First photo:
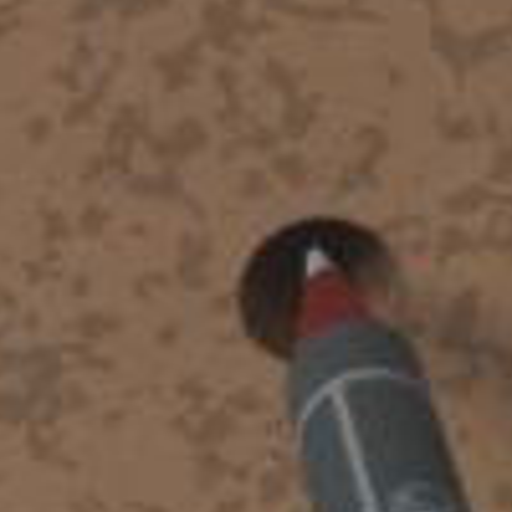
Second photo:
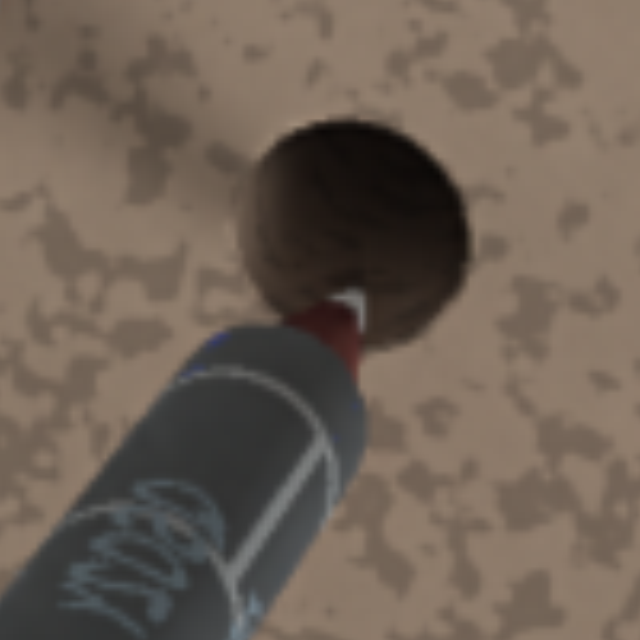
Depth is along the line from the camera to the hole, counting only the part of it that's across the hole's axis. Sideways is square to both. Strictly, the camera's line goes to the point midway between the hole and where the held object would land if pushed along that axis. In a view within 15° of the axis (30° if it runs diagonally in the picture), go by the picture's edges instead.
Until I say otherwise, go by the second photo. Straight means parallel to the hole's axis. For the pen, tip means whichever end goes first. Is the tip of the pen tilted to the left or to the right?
The tip is tilted to the right.
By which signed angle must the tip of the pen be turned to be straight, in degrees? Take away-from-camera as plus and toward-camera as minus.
-1.9°
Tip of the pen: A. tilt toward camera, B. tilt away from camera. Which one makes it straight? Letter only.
A
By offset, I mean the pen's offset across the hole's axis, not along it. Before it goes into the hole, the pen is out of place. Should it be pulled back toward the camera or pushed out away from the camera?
Pulled back
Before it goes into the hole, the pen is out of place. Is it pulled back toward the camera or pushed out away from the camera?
Pushed out
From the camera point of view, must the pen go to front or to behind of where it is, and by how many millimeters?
To front, 3 mm
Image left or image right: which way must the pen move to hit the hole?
Image left
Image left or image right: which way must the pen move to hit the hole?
Image left
